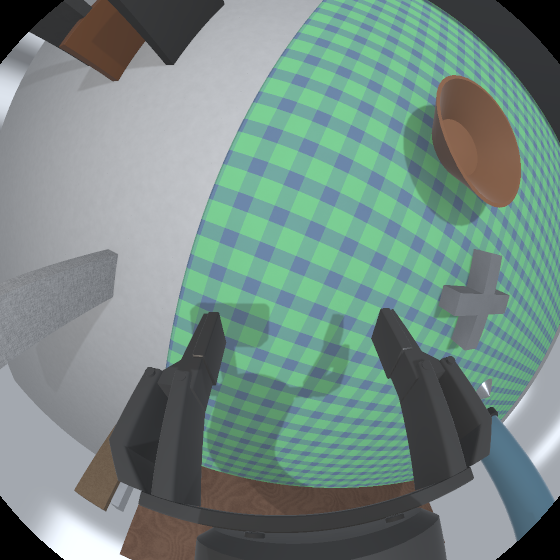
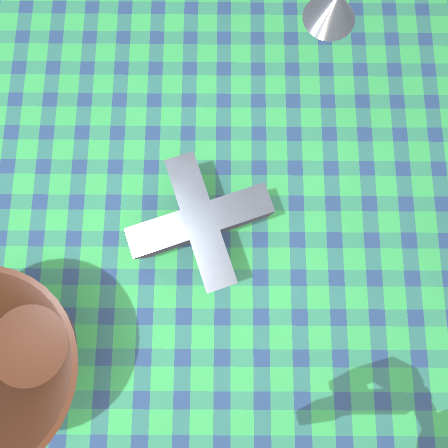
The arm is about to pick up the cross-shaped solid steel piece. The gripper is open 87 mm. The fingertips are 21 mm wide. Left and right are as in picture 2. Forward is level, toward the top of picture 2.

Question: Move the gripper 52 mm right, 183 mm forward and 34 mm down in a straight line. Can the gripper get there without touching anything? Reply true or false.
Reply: true
